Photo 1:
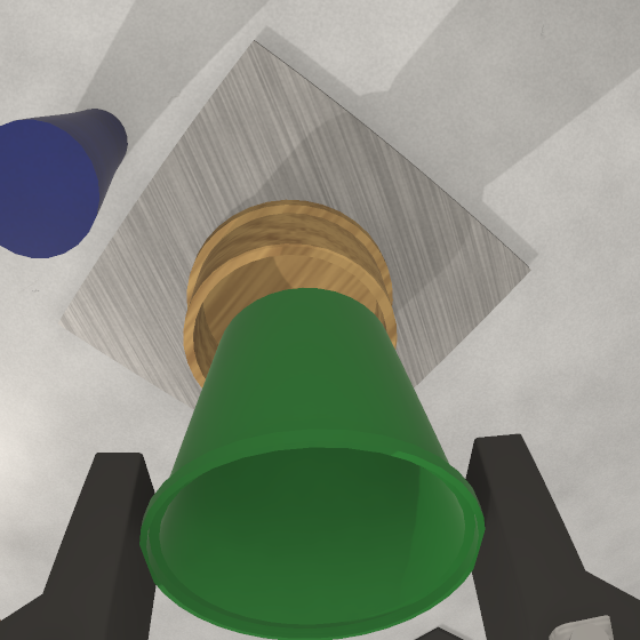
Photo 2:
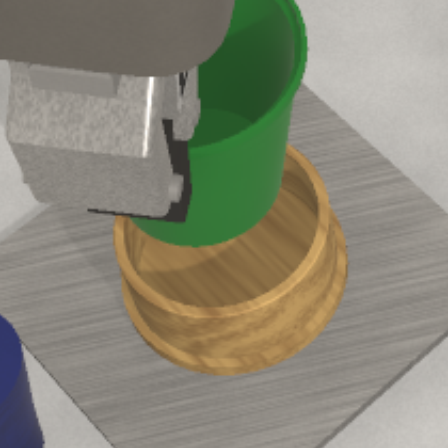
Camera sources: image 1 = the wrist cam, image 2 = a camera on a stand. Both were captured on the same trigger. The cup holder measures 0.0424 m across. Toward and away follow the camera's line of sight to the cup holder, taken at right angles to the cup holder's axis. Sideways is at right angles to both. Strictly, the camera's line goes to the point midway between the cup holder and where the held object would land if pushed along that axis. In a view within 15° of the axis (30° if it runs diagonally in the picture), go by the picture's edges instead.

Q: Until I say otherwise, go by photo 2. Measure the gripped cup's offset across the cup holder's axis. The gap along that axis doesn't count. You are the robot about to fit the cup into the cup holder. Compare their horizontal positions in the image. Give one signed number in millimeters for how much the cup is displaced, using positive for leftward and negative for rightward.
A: +2 mm
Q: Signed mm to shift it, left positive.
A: -2 mm
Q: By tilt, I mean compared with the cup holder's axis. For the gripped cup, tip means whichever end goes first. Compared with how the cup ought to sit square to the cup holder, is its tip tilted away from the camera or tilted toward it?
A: Away from the camera
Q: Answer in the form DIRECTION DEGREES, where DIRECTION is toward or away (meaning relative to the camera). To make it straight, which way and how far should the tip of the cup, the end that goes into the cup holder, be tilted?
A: toward 1.7
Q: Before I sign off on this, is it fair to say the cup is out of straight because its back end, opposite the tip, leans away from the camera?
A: No
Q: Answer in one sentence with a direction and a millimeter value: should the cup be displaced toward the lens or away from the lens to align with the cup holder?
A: It should be displaced 4 mm toward the lens.
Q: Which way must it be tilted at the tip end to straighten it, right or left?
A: right
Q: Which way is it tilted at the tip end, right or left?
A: left
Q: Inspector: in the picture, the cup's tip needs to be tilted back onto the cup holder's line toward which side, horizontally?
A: Right
